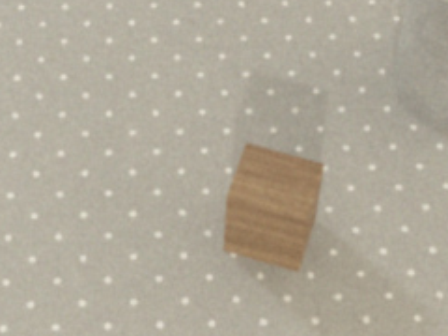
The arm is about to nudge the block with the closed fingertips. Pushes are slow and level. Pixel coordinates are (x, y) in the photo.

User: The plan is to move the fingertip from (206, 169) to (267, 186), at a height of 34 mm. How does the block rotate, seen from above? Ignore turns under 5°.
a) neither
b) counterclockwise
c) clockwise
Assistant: c
